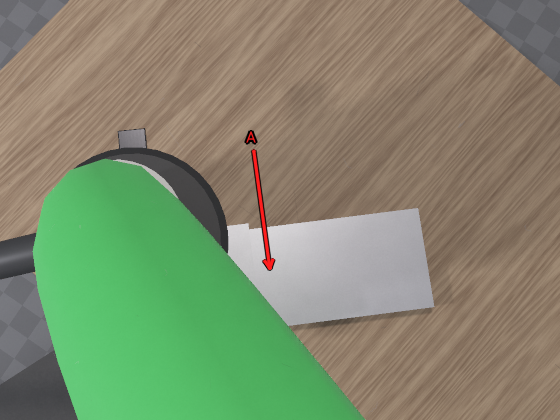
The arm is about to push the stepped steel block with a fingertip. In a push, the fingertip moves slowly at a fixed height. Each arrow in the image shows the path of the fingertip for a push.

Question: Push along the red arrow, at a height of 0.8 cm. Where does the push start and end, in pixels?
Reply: From [253, 151] to [269, 268]

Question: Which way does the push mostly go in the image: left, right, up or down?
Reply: down

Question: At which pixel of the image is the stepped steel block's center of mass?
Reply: [273, 276]

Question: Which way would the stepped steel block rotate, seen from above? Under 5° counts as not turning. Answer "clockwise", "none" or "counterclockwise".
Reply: none
